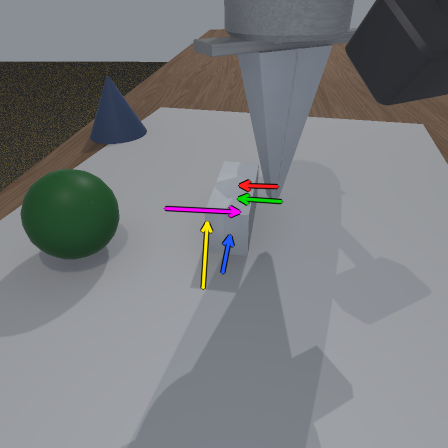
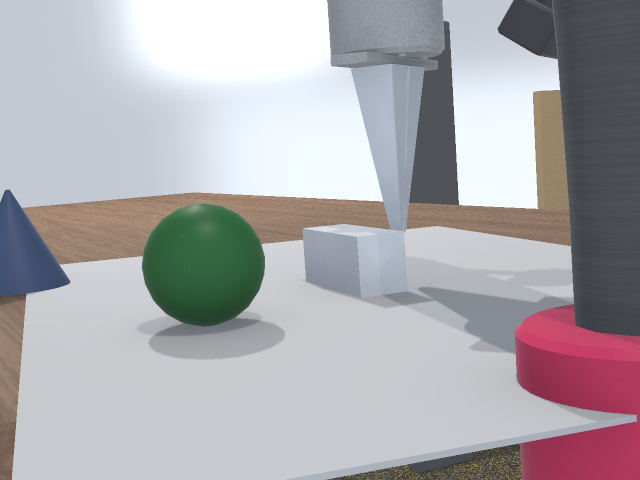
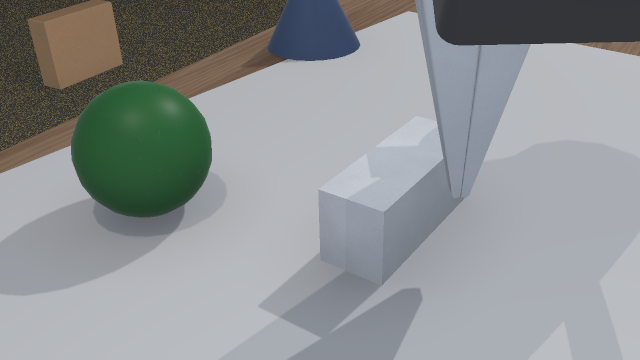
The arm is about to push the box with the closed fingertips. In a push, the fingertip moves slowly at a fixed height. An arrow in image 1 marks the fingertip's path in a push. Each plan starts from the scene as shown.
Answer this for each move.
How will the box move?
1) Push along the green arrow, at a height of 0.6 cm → It slides, and turns counterclockwise by about 25° (seen from above).
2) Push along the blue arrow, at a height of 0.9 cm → It slides along with almost no turn.
